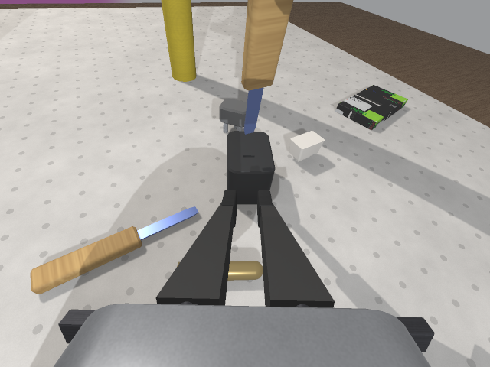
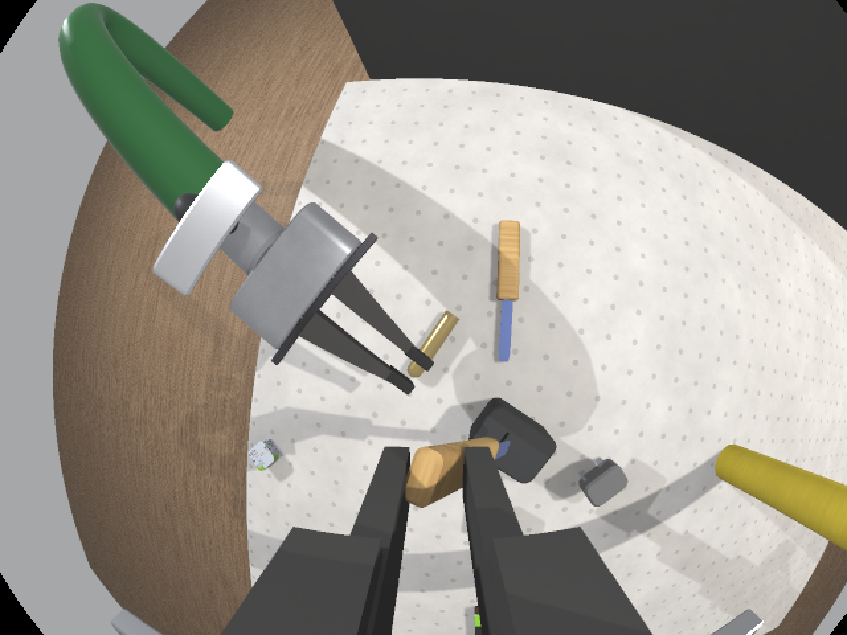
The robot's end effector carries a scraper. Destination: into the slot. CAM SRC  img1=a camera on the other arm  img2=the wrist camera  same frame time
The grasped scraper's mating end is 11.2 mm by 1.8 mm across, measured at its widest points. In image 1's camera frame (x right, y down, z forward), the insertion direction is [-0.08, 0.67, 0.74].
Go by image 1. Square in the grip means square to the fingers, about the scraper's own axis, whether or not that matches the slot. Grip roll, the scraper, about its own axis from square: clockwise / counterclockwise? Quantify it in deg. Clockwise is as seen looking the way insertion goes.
Clockwise, 20 deg

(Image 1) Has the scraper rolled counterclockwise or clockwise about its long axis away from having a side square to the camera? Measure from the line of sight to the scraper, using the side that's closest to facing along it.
Counterclockwise

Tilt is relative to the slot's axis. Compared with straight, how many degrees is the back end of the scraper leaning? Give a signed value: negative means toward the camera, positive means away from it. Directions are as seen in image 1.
-21°

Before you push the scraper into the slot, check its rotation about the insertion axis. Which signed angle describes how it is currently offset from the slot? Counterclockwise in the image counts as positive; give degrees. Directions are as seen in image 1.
+19°

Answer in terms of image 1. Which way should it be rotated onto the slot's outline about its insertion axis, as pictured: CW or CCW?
CW

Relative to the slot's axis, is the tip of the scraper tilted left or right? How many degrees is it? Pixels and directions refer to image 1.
Left, 2 deg

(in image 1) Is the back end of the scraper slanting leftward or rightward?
It slants rightward.
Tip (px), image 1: (249, 132)
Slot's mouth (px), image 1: (248, 156)
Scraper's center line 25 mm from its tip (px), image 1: (251, 116)
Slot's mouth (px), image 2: (503, 438)
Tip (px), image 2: (508, 446)
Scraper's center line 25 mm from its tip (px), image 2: (500, 449)
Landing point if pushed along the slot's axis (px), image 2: (505, 436)
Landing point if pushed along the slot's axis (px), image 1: (246, 156)

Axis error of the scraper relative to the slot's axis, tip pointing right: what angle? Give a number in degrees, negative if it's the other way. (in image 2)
13

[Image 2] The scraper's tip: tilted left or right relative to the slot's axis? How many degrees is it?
Right, 13 deg
